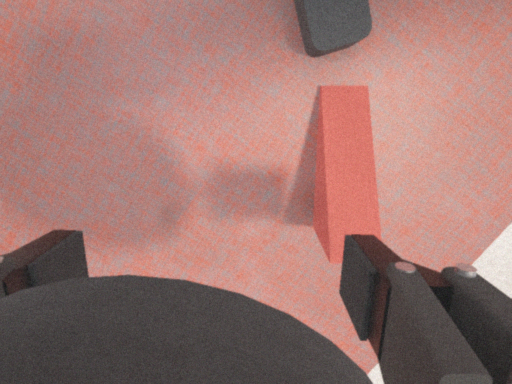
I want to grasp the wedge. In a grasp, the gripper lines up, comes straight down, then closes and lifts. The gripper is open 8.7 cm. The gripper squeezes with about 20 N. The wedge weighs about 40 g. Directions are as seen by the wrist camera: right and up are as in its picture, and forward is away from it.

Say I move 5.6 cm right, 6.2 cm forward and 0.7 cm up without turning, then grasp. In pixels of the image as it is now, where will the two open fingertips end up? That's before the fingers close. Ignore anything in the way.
[253, 222] and [414, 224]

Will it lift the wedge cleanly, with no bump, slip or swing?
Yes

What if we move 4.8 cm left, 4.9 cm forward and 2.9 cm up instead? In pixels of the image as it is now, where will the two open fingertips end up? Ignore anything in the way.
[44, 180] and [219, 183]

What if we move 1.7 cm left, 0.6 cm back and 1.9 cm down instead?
[24, 323] and [294, 327]
